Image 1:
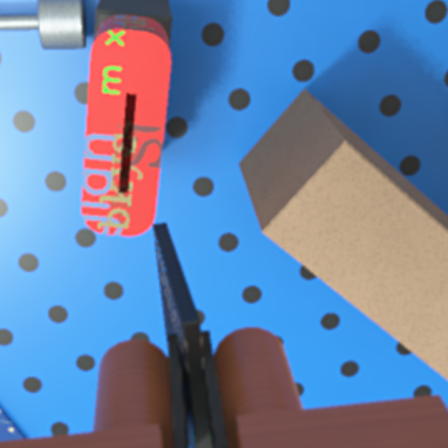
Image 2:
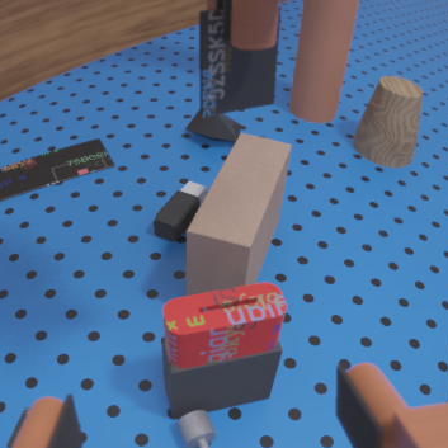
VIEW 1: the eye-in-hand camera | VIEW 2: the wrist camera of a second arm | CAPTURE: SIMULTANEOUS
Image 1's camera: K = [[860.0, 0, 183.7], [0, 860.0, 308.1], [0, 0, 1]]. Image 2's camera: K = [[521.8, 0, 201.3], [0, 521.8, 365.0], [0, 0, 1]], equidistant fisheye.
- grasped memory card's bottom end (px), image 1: (167, 296)
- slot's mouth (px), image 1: (127, 144)
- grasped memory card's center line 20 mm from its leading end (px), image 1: (186, 361)
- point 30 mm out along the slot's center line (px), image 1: (124, 183)
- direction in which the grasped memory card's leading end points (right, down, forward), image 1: [-0.14, -0.44, 0.89]
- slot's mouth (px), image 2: (228, 305)
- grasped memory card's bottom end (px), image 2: (237, 109)
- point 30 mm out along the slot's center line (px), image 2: (234, 252)
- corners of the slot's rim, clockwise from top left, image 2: (198, 308), (256, 297), (258, 302), (199, 313)
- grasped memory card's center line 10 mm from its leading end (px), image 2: (239, 79)
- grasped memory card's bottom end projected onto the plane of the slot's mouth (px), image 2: (222, 291)
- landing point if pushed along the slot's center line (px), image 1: (159, 146)
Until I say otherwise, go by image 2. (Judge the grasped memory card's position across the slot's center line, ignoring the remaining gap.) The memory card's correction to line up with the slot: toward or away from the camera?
Toward
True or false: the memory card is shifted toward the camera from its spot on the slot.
False
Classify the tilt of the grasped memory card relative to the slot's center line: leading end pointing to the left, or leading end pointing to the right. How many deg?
2° right
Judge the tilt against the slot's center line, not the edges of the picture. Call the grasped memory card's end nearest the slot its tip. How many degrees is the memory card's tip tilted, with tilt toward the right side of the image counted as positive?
2°
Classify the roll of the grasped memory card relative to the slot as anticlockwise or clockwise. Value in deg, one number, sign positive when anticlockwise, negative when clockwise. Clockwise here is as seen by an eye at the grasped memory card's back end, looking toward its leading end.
12
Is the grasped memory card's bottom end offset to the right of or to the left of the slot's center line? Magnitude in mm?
3.0 mm left
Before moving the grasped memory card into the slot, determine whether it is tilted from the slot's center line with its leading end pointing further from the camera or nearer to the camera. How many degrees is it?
5° nearer
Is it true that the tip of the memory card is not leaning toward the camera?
No
